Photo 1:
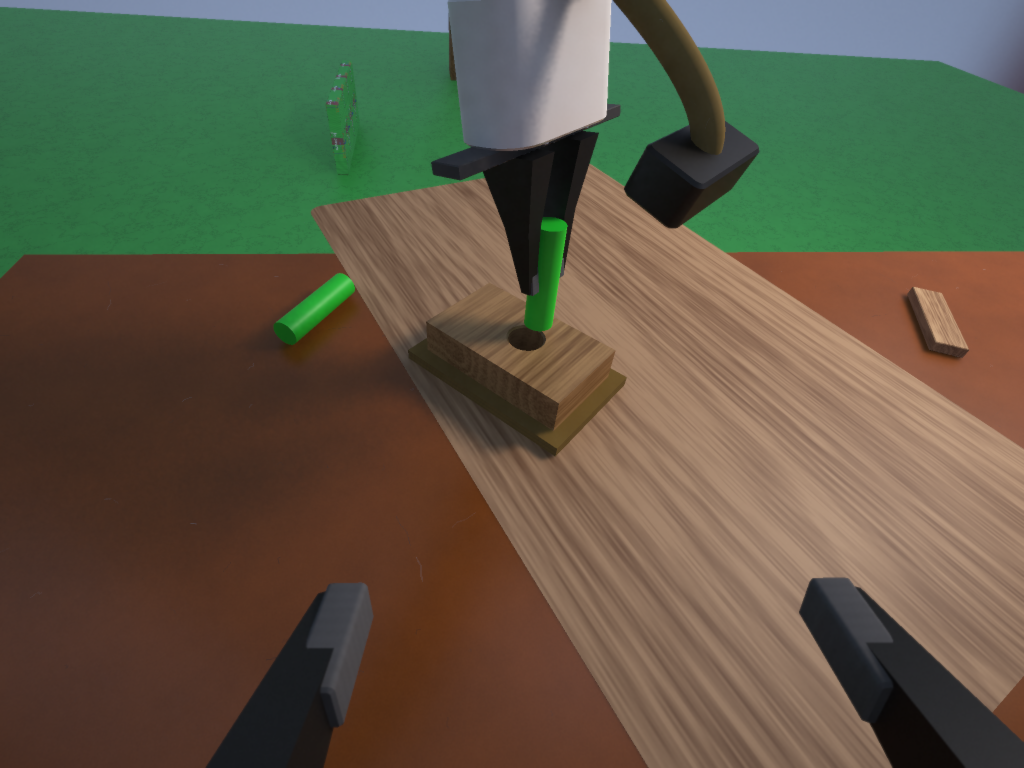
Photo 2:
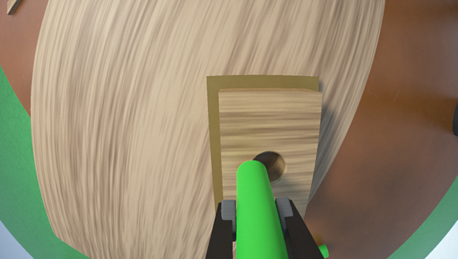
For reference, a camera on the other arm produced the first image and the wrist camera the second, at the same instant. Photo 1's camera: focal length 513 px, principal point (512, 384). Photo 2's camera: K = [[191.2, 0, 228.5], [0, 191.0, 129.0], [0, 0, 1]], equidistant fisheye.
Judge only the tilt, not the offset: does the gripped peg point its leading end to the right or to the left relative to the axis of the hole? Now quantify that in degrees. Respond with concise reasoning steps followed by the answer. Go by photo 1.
Leading end at (538, 322)
50 mm back along its center line: (547, 251)
If it were straight, that would be at (547, 253)
The difference has a component of 0.7 px to the left
At about 1.74 px/mm, that's 0.7 / 1.74 = 0.4 mm
Its rear end leans asin(0.4 / 50) = 0° that way
=> 0°
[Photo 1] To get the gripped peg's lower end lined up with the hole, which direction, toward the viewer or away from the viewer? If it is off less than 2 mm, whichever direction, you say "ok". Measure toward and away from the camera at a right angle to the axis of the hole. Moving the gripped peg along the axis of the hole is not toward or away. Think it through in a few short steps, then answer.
Photo 1: leading end at (538, 322), hole at (526, 337)
Photo 2: leading end at (251, 173), hole at (268, 168)
Let g be the gap along the axis, d the offset away from photo 1's camera, and s the offset to the right in photo 1
s ≈ 6.4 mm
In photo 1 it looks 10.4 mm out along the axis: 0.77 g + 0.64 d - 0.01 s = 10.4
In photo 2 it looks -10.6 mm across the axis (right is positive): -0.98 d - 0.19 s = -10.6
Solving: g = 5.6 mm, d = 9.6 mm
=> toward
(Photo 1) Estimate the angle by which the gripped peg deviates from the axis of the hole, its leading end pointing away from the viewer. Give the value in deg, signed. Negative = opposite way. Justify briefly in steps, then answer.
Leading end at (538, 322)
50 mm back along its center line: (547, 251)
If it were straight, that would be at (547, 253)
The difference has a component of 2.1 px away from the viewer
At about 0.9 px/mm, that's 2.1 / 0.9 = 2.3 mm
Its rear end leans asin(2.3 / 50) = 3° that way, so its leading end points toward the viewer
=> -3
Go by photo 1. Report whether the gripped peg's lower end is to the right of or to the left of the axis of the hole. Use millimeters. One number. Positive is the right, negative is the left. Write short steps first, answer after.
Leading end at (538, 322), hole at (526, 337)
Gap along the axis ≈ 5.7 mm
Pushed straight in, it lands at (537, 329)
Its miss has a component of 10.0 px to the right
Scale that way ≈ 1.55 px/mm
Offset = 10.0 / 1.55 = 6.5 mm
=> 6.5
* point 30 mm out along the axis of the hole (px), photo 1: (530, 299)
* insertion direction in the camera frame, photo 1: [-0.07, 0.70, 0.71]
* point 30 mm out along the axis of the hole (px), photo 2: (279, 196)
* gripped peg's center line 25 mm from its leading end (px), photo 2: (255, 199)
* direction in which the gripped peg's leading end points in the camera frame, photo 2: [0.04, -0.32, 0.95]
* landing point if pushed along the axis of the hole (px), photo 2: (250, 169)
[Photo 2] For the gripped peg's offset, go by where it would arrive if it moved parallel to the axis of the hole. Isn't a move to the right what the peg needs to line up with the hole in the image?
Yes
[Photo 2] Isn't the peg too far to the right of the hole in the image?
No
